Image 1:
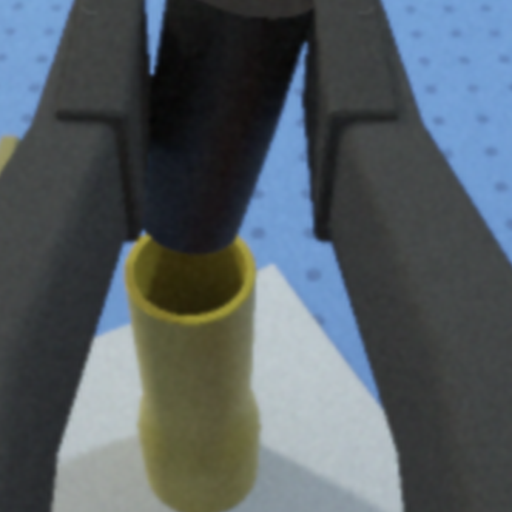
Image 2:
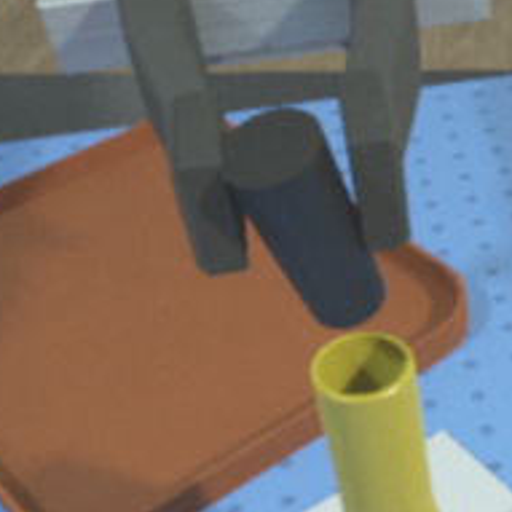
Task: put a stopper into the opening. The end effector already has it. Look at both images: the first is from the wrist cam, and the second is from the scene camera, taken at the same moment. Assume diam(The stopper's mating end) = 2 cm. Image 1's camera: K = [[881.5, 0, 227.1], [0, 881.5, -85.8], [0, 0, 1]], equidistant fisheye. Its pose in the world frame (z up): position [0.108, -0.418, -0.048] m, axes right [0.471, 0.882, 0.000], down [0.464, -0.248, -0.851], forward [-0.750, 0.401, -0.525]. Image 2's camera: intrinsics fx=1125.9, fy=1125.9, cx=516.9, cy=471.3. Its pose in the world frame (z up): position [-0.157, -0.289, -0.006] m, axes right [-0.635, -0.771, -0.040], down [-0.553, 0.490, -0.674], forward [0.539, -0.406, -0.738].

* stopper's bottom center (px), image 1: [188, 217]
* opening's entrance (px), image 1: [190, 269]
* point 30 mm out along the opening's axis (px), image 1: [184, 160]
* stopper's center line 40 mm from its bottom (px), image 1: [237, 10]
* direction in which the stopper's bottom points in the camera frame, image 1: [-0.20, 0.91, 0.37]
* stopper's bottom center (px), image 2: [347, 298]
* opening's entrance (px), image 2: [361, 364]
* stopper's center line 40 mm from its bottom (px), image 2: [279, 166]
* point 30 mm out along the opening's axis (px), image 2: [342, 260]
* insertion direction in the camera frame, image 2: [0.04, 0.67, 0.74]
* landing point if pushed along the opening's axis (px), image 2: [359, 359]
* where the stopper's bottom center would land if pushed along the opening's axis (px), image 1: [191, 278]
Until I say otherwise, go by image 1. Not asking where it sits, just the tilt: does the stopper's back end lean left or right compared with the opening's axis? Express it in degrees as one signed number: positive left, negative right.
-12.1
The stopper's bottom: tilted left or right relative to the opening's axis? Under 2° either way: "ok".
left
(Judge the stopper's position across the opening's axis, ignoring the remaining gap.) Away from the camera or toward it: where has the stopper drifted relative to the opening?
Toward it
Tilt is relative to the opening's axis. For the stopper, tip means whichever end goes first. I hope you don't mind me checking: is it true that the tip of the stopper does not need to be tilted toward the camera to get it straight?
Yes
